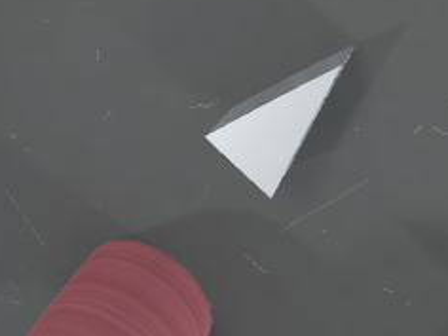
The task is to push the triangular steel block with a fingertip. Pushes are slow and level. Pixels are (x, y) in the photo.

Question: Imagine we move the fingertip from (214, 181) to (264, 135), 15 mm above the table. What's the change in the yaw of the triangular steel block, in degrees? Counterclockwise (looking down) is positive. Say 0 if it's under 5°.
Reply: 0
